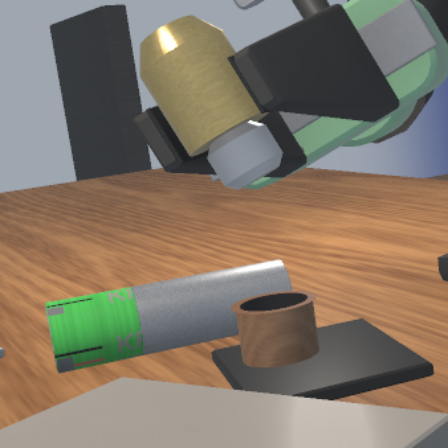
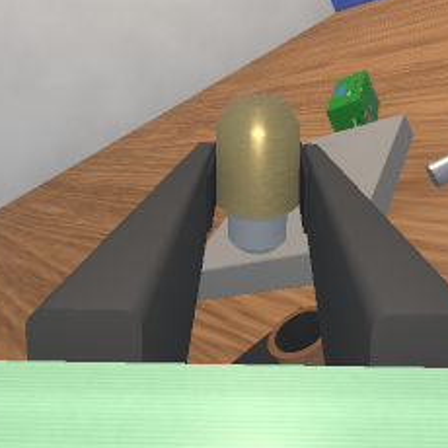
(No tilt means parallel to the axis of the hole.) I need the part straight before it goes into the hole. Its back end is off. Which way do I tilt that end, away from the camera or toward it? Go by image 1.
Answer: Toward the camera.
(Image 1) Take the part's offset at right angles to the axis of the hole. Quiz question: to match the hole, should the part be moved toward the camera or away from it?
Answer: Toward it
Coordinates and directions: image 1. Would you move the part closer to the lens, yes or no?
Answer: Yes
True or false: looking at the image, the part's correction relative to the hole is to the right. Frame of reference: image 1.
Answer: False
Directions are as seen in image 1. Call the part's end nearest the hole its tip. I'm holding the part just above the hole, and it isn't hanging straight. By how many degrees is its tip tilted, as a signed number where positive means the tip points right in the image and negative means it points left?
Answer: 24°
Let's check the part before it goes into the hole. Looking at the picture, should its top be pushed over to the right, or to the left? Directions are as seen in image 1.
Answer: Right
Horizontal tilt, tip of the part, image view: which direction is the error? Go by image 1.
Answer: Right
